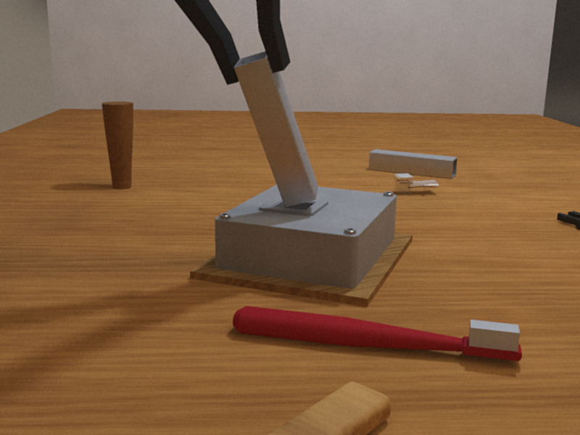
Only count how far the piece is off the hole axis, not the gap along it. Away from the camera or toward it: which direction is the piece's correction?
Away from the camera.

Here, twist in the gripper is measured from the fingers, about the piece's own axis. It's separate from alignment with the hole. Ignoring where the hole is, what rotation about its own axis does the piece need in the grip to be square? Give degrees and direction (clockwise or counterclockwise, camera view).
8° clockwise

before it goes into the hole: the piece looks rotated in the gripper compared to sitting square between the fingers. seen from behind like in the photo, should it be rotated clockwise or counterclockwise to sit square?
clockwise

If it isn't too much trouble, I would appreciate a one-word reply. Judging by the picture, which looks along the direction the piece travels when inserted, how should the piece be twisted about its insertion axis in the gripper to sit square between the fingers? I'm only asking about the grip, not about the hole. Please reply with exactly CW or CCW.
CW

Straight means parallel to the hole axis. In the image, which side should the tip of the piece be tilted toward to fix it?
Left

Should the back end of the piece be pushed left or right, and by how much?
Right, 19°

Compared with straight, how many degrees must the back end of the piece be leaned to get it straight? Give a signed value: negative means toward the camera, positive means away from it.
+11°

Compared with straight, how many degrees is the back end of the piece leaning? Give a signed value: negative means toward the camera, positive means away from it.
-11°

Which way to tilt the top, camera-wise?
Away from the camera.

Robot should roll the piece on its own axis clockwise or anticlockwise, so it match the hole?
clockwise

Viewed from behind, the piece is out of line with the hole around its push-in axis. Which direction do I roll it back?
Clockwise

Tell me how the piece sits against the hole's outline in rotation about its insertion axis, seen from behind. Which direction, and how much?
Counterclockwise, 12 degrees

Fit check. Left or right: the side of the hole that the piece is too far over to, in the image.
Right

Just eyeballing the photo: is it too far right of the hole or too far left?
It's too far right.
